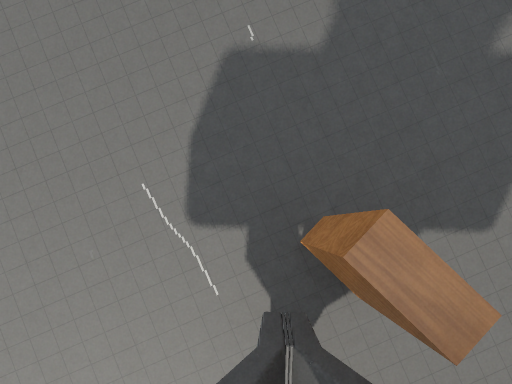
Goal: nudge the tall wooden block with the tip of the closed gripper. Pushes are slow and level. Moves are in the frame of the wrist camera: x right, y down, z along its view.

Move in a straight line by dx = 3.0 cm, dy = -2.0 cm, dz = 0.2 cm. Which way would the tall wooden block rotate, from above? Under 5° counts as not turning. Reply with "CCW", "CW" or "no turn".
CCW

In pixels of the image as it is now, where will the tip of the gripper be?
[377, 280]

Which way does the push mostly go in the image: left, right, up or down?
right

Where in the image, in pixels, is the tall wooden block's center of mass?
[368, 266]

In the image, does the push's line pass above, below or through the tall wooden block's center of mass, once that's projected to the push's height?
Below it
